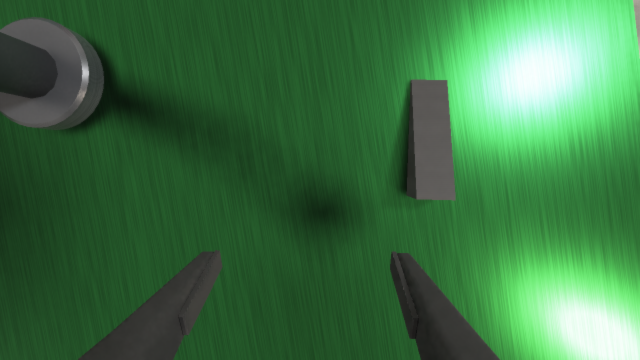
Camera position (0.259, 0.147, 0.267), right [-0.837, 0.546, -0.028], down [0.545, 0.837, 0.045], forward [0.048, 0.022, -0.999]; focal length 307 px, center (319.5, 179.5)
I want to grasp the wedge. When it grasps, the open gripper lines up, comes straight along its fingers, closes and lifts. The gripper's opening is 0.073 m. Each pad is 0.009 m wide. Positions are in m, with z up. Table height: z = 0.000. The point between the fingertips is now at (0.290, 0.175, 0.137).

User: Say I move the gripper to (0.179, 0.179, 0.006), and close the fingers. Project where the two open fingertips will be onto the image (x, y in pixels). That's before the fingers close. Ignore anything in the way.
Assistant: (386, 145) and (473, 145)

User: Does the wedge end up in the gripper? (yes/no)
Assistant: yes

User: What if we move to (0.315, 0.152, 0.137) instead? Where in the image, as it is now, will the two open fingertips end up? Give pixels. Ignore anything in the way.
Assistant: (144, 245) and (311, 246)

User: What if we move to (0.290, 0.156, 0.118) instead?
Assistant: (213, 215) and (362, 216)

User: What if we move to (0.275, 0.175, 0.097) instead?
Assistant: (267, 223) and (398, 224)

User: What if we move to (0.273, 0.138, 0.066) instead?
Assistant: (248, 166) and (359, 166)
